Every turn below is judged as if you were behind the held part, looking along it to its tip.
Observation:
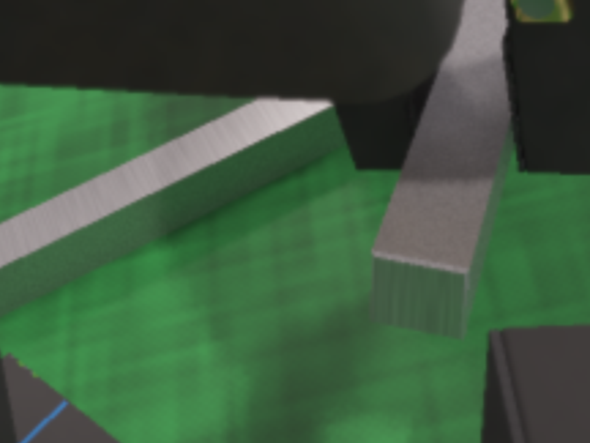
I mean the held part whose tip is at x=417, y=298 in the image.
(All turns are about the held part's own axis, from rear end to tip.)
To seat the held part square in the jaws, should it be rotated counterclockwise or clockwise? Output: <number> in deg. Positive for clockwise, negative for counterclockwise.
+11
